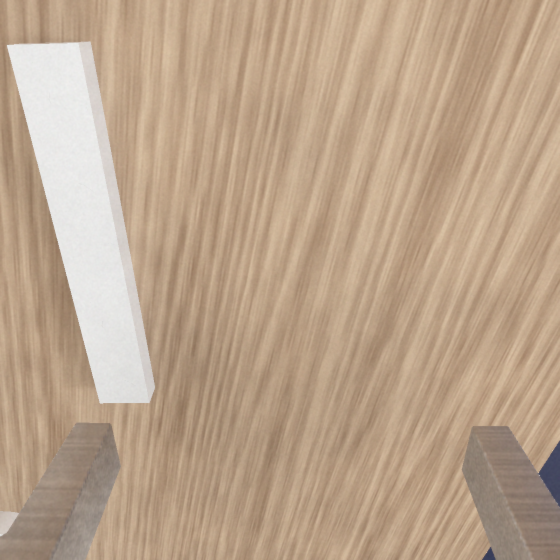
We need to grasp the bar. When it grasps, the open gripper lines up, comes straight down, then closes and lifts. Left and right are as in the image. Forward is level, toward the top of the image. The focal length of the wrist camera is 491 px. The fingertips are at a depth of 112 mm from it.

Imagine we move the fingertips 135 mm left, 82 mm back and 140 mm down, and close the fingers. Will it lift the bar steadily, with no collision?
No
